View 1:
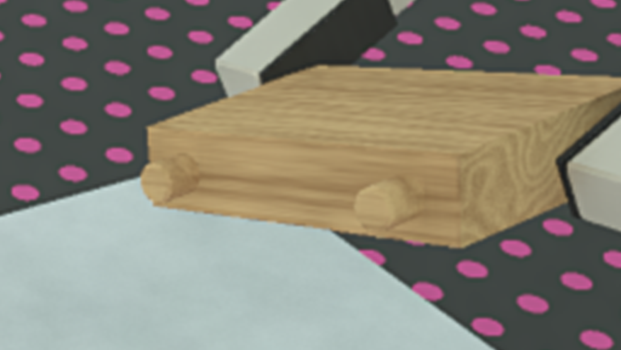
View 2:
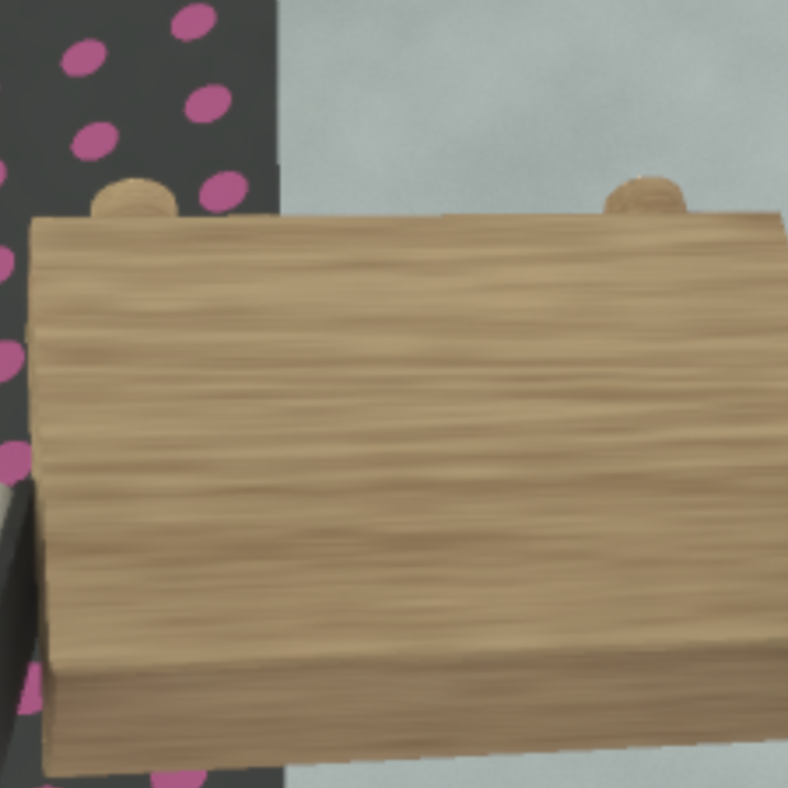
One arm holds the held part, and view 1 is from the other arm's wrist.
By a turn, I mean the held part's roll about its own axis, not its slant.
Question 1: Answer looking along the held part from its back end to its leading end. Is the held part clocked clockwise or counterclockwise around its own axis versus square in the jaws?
Clockwise

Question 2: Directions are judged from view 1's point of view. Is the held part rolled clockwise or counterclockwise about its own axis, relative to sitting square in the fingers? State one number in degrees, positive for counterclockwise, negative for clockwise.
8

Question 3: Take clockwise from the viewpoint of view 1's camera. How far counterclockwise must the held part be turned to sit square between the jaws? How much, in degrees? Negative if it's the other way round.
-8
